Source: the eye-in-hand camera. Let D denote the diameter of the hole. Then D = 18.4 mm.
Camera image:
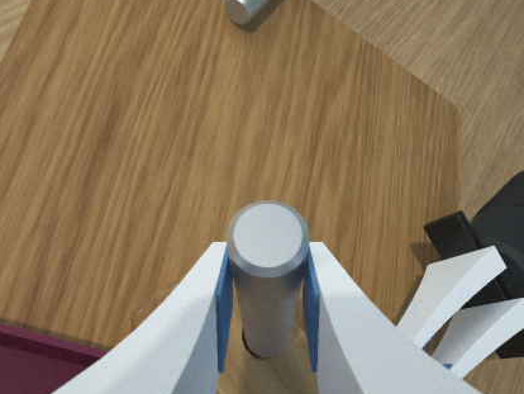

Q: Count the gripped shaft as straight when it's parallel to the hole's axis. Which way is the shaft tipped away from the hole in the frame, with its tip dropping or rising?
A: dropping
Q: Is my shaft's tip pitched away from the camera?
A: Yes.
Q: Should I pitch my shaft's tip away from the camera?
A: No.
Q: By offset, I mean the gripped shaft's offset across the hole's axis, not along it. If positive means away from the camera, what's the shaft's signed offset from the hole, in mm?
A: -2.9 mm
